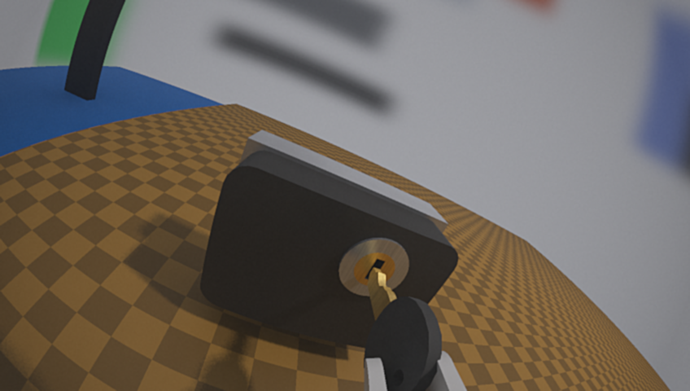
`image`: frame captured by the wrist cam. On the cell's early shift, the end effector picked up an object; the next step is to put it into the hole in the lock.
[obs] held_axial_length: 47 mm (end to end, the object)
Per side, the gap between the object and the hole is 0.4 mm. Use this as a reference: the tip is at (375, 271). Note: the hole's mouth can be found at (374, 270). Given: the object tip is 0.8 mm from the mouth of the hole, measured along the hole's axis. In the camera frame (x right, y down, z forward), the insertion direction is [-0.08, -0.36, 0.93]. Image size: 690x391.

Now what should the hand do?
It's lined up and straight, so slide it straight in.
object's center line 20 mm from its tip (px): (387, 313)
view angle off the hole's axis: 39.1°
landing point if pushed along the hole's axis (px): (374, 269)
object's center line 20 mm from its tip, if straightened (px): (387, 313)
